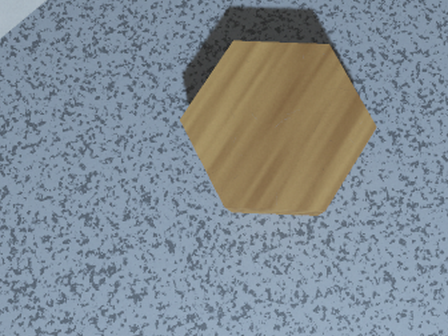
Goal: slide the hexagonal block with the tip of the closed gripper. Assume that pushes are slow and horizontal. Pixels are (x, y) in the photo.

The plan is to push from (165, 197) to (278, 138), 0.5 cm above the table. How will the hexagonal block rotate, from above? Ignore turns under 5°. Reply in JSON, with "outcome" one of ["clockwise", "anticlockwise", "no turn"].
{"outcome": "no turn"}
